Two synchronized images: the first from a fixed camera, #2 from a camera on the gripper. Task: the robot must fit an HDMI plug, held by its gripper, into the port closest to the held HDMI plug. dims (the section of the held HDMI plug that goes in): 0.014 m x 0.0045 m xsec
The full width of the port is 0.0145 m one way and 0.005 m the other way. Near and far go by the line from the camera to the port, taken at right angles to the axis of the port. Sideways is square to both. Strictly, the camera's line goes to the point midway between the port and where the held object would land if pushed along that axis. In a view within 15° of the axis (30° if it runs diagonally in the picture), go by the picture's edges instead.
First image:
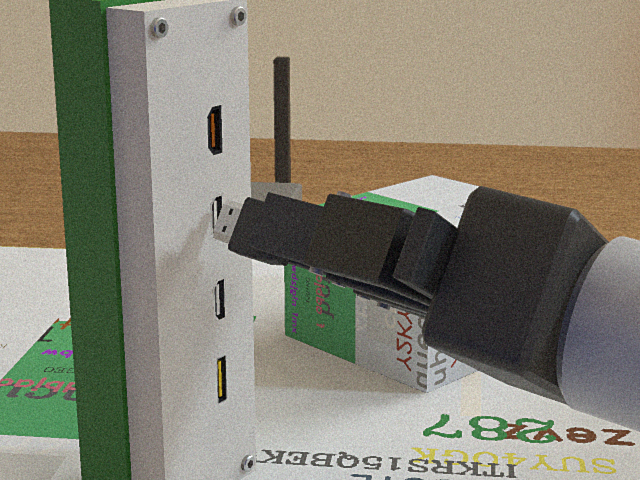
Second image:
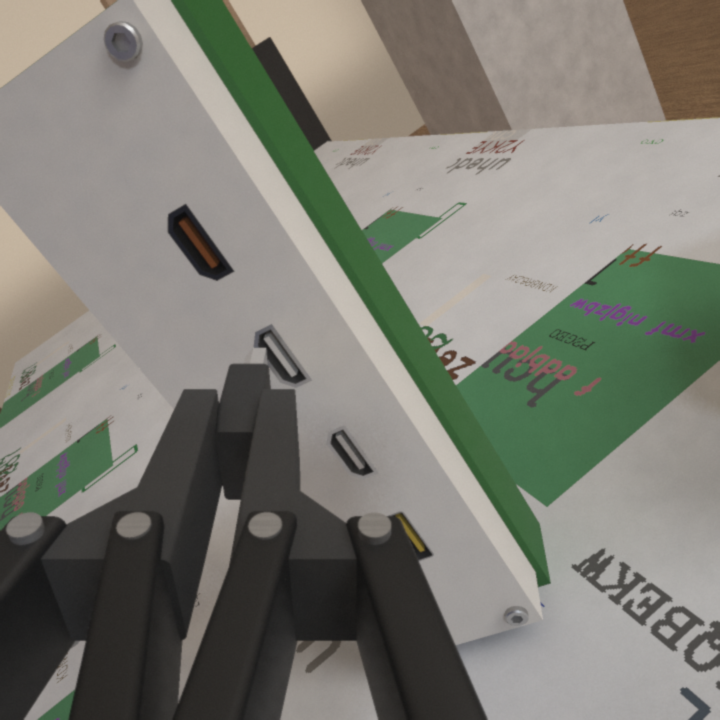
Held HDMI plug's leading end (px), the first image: (221, 219)
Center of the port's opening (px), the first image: (217, 217)
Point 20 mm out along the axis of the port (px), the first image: (261, 227)
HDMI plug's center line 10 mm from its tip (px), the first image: (244, 226)
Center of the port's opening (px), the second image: (279, 358)
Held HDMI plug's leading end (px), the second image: (258, 374)
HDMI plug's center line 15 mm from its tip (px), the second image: (249, 418)
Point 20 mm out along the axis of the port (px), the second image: (261, 412)
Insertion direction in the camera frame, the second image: [0.08, -0.53, 0.85]
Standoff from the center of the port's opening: 5 mm
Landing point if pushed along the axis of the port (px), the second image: (263, 361)
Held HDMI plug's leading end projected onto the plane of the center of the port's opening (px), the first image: (209, 216)

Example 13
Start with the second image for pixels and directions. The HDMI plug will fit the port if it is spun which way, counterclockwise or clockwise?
counterclockwise

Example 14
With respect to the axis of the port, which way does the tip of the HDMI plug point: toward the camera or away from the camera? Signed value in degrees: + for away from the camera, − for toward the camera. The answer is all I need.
-1

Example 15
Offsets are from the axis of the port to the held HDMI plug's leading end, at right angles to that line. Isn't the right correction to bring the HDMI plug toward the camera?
Yes

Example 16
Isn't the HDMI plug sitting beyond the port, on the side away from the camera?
Yes

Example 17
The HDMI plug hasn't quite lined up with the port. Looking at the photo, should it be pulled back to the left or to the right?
It should be pulled back to the right.

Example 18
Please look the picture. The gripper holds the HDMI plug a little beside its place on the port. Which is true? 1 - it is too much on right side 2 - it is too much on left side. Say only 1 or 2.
2

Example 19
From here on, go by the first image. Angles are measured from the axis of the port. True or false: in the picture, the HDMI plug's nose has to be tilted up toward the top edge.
False

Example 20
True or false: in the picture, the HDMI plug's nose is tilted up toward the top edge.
True

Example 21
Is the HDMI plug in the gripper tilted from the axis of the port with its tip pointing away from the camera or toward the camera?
Toward
